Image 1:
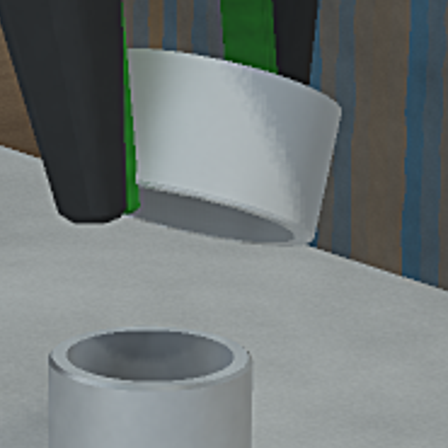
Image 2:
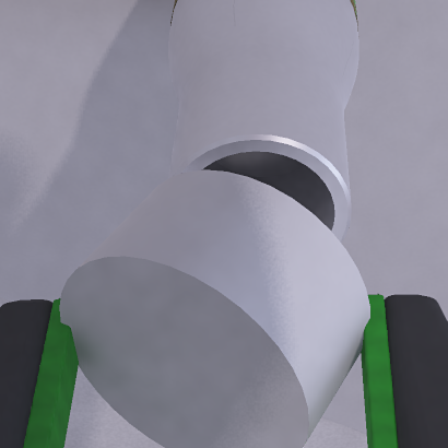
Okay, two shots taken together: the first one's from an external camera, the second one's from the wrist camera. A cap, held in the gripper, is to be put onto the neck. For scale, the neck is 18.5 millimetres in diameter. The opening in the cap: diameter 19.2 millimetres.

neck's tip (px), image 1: (150, 355)
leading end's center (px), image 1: (188, 214)
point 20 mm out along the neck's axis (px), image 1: (151, 139)
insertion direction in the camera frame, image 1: [0.01, 0.97, 0.25]
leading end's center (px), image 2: (251, 278)
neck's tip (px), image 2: (258, 215)
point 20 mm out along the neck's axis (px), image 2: (252, 362)
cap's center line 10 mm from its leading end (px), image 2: (191, 356)
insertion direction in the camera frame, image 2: [0.00, -0.65, 0.76]
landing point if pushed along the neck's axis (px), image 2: (255, 184)
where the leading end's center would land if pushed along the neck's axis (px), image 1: (186, 361)

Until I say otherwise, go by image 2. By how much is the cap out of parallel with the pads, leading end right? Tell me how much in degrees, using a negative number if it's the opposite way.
27

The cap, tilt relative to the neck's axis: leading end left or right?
right

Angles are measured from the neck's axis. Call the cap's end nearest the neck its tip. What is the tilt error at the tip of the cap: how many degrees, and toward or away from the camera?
3° toward the camera

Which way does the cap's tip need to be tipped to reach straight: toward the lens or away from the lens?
Away from the lens, by 3°.

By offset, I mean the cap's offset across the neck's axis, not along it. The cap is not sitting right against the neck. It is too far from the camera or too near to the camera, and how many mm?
Too near to the camera, by 3.7 mm.

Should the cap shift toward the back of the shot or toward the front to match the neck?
Toward the back

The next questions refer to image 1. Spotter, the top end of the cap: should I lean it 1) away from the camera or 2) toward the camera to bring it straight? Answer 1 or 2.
2
